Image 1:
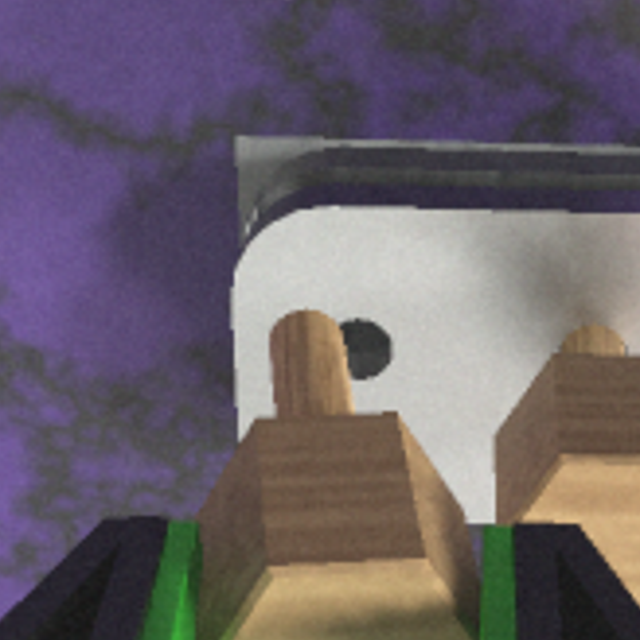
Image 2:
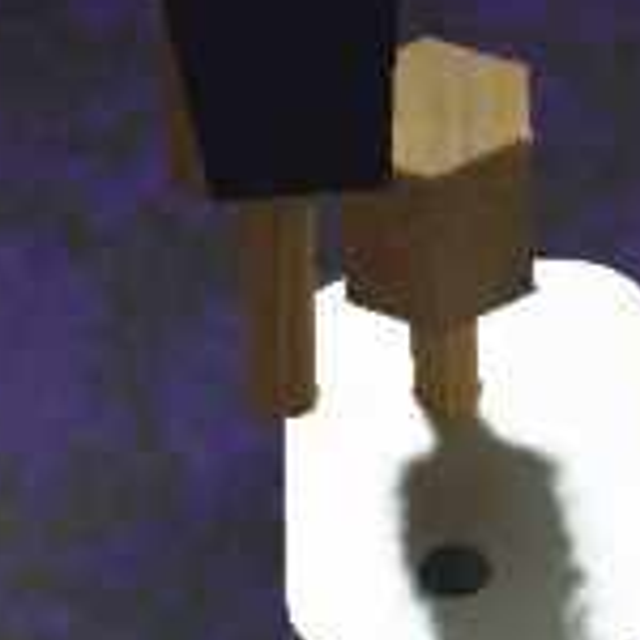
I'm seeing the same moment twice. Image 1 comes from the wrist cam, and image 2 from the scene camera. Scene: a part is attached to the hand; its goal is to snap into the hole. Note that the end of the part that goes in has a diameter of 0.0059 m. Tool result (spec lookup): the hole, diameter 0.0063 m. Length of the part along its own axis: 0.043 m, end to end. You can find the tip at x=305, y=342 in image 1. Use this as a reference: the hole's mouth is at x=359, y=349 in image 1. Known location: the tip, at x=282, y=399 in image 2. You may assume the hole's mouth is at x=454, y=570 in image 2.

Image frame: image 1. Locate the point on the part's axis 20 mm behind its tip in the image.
x=323, y=478

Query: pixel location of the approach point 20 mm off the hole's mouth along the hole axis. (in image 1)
x=347, y=456

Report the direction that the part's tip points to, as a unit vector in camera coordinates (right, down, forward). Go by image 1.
[-0.13, -0.61, 0.79]

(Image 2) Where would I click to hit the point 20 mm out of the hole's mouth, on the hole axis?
x=444, y=405

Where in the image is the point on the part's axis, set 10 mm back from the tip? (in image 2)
x=278, y=300

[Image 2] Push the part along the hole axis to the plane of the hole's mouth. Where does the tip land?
x=302, y=603

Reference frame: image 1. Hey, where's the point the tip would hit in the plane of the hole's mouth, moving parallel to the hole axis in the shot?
x=325, y=218

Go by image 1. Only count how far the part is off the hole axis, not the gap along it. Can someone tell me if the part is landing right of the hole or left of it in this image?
It's landing left of it.

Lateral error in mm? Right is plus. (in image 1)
-5 mm

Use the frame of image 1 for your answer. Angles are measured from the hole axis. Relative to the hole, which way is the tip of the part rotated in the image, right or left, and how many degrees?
Left, 8 degrees

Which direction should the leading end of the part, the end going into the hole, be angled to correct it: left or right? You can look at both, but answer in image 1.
right

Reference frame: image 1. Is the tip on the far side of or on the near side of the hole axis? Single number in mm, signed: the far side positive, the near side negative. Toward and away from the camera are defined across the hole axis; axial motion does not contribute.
-12

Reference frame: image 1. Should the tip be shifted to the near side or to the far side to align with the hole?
Far side

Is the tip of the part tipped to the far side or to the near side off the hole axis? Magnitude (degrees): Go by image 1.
Near side, 1 deg
